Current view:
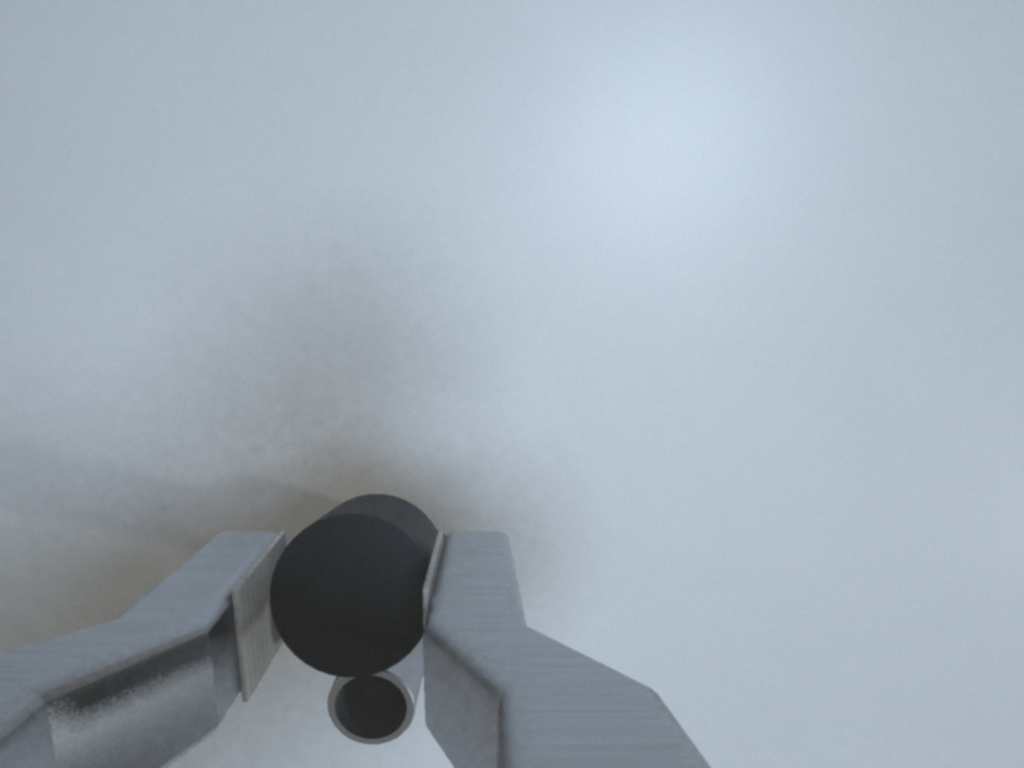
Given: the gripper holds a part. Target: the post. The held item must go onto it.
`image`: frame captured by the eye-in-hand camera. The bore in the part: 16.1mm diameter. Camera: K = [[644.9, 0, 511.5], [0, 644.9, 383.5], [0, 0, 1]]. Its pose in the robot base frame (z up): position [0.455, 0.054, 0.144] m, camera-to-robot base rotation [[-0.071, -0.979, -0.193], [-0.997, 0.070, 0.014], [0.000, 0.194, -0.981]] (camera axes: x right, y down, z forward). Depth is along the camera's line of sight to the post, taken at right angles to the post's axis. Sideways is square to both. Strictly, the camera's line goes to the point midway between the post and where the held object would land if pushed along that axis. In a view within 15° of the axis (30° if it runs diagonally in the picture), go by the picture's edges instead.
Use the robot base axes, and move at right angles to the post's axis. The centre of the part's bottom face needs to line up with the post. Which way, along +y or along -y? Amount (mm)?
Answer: +y, 5.0 mm
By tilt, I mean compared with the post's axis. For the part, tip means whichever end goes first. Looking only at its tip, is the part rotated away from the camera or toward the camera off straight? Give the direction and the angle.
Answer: Away from the camera, 11°
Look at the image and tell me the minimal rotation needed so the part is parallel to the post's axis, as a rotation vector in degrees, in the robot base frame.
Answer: [-2, -12, 0]
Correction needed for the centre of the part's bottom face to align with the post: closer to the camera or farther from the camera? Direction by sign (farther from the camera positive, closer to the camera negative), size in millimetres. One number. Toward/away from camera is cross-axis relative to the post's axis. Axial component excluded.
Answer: 27.4
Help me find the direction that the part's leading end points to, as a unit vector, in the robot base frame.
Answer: [-0.20, 0.03, -0.98]
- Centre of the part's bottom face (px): (376, 561)
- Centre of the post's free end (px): (370, 707)
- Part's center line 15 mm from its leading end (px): (353, 593)
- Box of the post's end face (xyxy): [326, 668, 414, 745]
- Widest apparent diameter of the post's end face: 88 px
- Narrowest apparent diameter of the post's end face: 77 px
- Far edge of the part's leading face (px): (352, 626)
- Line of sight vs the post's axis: 39°
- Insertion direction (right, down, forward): [0.00, -0.19, 0.98]
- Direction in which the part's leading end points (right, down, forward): [-0.01, 0.01, 1.00]
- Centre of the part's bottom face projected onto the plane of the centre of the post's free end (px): (382, 548)
